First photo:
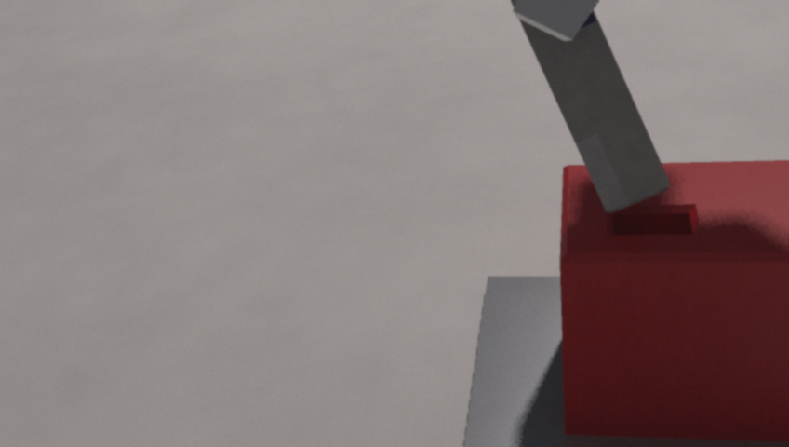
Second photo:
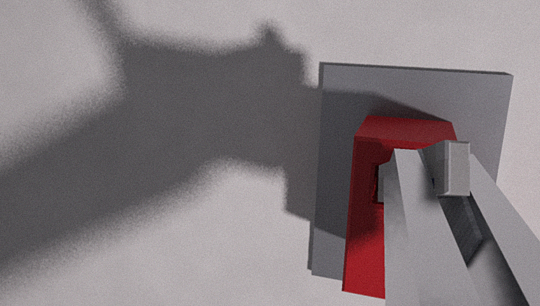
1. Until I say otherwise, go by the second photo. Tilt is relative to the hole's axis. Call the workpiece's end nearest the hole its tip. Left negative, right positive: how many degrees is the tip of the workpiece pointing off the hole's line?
-15°
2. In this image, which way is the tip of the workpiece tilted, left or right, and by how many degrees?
Left, 15 degrees
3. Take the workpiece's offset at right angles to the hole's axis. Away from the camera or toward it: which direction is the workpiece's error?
Toward the camera.
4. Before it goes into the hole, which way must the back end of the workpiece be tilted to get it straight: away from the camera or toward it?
The back end must be tilted 26° away from the camera.
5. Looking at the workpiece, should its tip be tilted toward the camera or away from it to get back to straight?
toward
